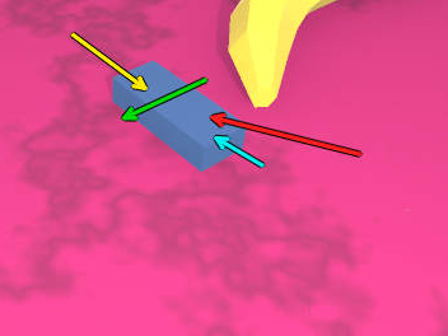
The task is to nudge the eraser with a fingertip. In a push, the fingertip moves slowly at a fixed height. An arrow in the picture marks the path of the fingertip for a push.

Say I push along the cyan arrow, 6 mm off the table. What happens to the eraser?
It slides along with almost no turn.
